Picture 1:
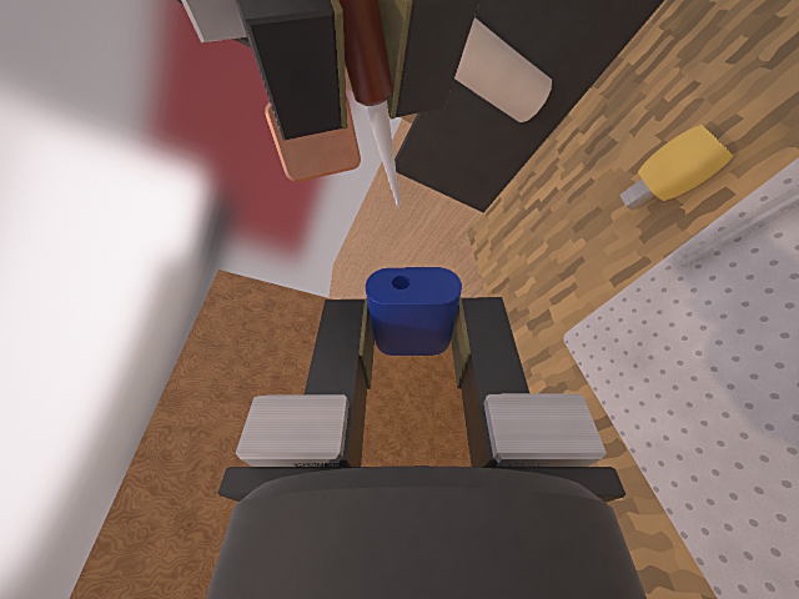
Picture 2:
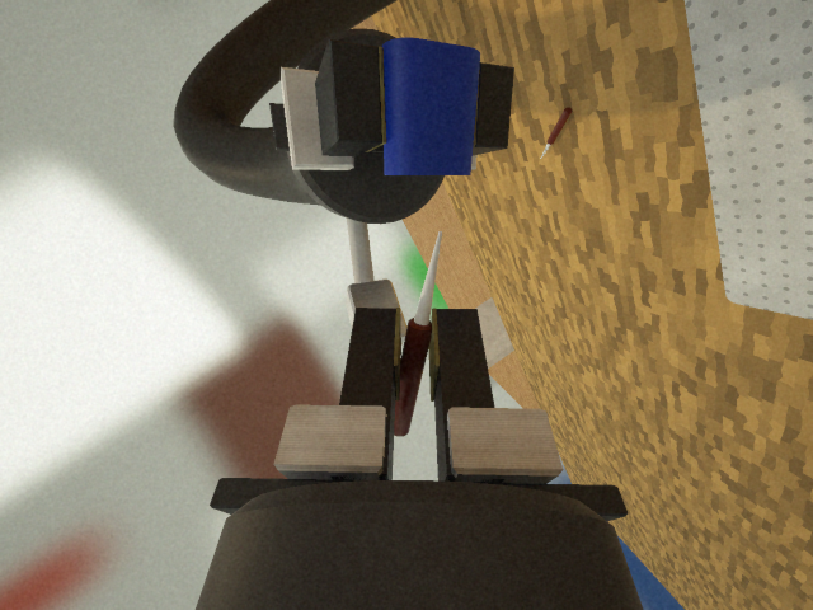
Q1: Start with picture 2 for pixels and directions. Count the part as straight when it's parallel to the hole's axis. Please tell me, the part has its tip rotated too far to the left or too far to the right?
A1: Too far to the right.
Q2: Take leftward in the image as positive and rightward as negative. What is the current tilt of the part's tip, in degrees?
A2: -9°
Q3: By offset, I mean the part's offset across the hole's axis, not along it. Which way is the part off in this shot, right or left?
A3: It's off to the right.
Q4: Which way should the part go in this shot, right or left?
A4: It should go left.
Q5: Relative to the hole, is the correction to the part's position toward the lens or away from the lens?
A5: Away from the lens
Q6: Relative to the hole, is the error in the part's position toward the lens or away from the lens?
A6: Toward the lens
